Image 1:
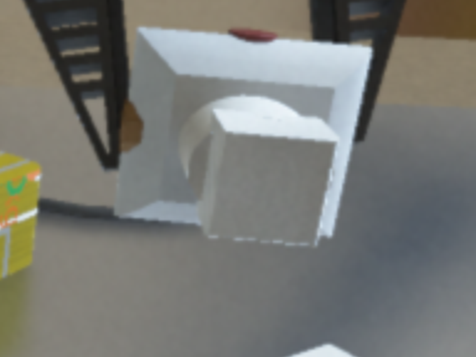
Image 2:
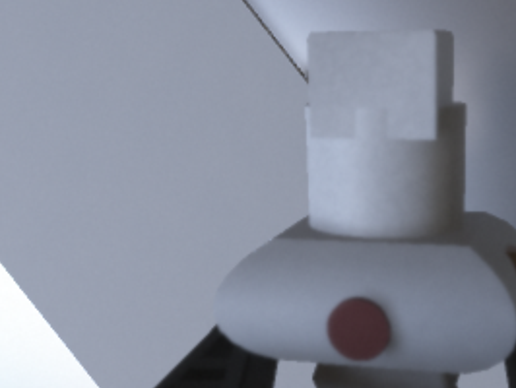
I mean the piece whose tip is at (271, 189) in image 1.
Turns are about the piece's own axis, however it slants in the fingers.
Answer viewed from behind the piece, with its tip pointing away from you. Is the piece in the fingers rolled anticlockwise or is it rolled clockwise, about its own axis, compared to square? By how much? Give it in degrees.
anticlockwise, 12°

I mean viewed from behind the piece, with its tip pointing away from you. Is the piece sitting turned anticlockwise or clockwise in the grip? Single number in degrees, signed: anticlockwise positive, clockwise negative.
12

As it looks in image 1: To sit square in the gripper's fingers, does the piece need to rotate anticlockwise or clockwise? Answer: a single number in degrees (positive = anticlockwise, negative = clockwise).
12
